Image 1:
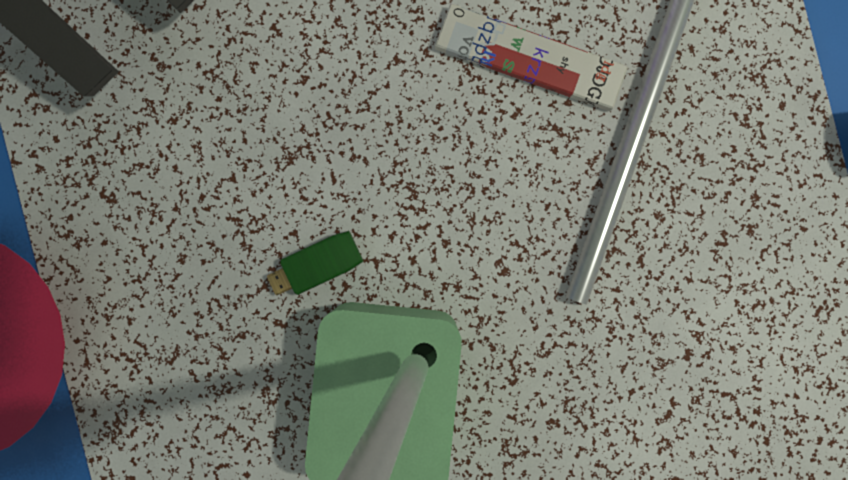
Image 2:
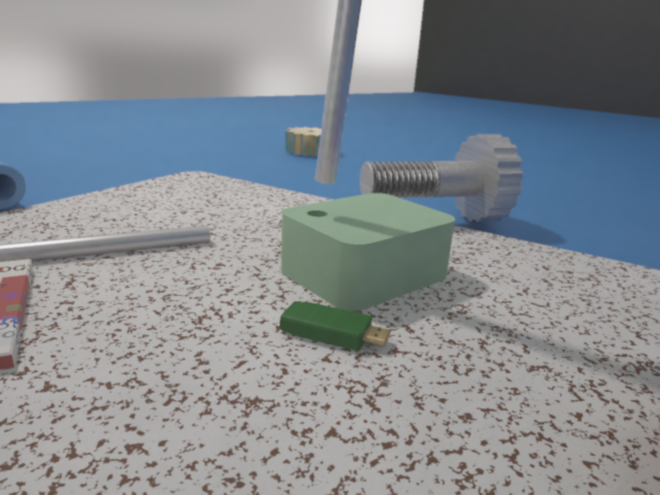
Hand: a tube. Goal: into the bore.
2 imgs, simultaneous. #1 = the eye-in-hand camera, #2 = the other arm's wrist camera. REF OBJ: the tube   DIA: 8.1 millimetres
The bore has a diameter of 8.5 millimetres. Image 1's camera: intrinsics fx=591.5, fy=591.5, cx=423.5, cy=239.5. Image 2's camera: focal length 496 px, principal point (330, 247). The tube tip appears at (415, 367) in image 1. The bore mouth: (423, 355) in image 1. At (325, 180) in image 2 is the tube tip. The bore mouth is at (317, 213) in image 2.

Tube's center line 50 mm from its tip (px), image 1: (390, 422)
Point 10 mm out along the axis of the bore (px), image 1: (423, 361)
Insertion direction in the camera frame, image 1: [0.00, 0.00, 1.00]
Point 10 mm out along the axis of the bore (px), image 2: (318, 188)
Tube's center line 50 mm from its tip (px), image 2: (344, 40)
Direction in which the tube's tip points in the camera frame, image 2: [-0.14, 0.90, 0.41]
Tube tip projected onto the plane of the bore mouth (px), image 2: (323, 214)
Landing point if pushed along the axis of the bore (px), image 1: (415, 358)
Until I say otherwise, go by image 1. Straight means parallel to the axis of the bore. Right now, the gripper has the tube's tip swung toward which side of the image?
Right
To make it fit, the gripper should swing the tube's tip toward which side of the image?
Left
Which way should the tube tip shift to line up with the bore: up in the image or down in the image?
Up
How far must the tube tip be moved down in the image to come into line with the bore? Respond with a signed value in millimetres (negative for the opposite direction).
-0.9
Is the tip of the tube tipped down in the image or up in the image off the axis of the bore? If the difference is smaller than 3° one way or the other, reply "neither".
neither
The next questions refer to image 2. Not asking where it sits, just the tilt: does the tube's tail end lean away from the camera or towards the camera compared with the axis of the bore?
Towards
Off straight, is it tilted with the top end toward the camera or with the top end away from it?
Top toward
